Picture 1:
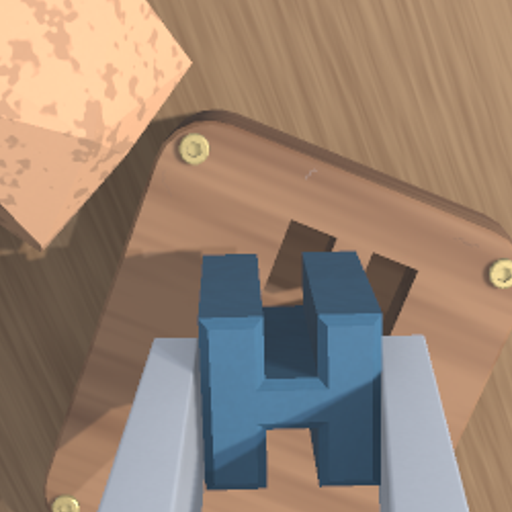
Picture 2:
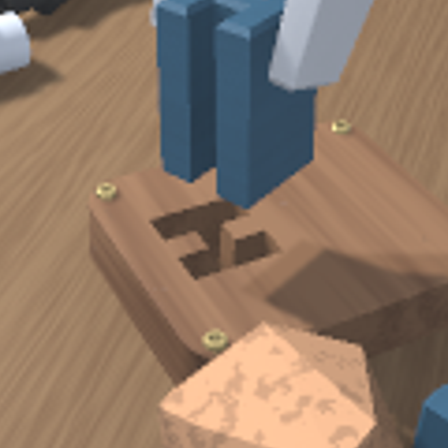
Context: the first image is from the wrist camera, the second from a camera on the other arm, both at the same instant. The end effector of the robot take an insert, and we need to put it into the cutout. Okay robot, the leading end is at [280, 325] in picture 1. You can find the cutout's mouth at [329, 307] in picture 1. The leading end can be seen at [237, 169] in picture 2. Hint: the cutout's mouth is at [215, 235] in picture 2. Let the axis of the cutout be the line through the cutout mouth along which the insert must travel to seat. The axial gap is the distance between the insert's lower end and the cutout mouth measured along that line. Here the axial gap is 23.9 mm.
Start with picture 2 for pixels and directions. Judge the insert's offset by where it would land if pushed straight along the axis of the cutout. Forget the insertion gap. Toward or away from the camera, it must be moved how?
Away from the camera
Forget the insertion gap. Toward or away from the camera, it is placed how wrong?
Too much toward the camera
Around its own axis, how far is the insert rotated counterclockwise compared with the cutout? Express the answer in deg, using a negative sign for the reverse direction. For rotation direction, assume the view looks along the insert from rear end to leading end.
23
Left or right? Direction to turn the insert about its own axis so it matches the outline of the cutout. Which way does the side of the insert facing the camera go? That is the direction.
Left
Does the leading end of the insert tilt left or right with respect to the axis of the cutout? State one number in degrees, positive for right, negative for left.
3
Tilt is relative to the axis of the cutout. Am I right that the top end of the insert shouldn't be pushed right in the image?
No
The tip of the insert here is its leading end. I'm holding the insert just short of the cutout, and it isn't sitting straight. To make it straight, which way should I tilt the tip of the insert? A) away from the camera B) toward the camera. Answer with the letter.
A
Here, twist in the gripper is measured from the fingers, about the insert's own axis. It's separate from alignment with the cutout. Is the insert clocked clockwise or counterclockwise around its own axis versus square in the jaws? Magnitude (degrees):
0°
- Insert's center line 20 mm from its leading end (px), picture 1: [286, 362]
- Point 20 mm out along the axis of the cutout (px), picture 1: [329, 340]
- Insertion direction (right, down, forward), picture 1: [0.02, -0.39, 0.92]
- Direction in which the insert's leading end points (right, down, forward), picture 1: [-0.04, -0.38, 0.92]
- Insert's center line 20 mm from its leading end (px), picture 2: [238, 86]
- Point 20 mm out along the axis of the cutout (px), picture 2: [220, 163]
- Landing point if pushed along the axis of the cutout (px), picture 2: [230, 257]
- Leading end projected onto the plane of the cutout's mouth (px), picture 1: [285, 287]
